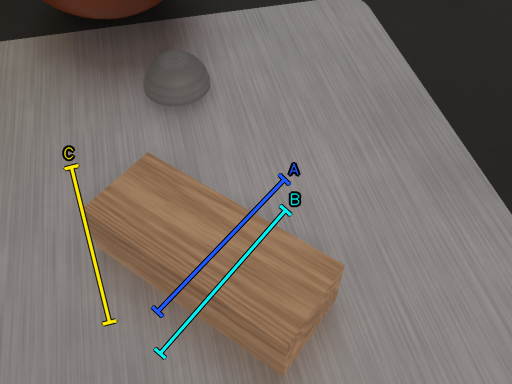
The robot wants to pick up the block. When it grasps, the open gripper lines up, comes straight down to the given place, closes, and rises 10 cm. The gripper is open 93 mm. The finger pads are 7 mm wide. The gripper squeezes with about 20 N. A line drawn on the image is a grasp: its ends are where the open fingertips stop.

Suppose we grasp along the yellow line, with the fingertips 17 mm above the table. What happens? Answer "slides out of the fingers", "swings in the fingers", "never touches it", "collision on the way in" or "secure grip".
slides out of the fingers
